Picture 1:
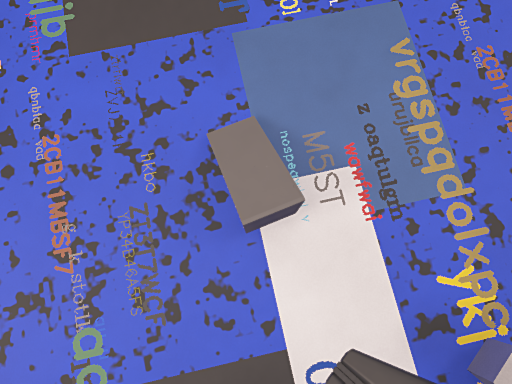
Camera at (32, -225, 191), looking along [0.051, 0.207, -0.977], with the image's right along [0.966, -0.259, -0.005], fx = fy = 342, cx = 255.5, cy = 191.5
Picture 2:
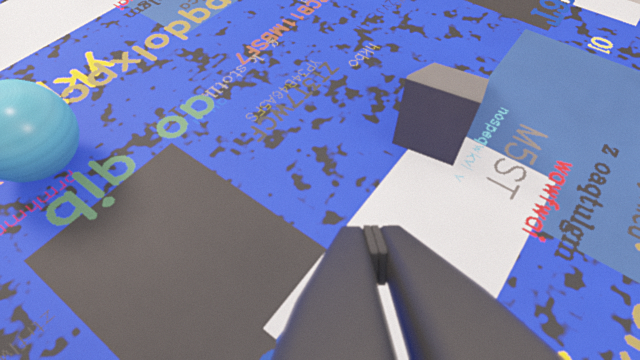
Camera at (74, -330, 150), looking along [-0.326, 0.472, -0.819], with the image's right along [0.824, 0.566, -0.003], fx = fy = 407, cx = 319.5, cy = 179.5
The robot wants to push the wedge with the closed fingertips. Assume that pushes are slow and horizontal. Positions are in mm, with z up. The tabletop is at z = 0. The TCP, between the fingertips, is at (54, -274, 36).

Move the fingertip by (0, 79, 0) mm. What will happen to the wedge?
It slides, and turns counterclockwise by about 20° (seen from above).

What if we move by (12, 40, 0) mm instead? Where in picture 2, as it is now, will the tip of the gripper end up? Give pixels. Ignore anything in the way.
(457, 171)

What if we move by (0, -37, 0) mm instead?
(299, 343)

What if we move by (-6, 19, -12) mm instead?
(379, 205)

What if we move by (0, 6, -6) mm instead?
(377, 233)

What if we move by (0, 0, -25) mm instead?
(363, 271)

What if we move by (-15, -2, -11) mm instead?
(325, 237)
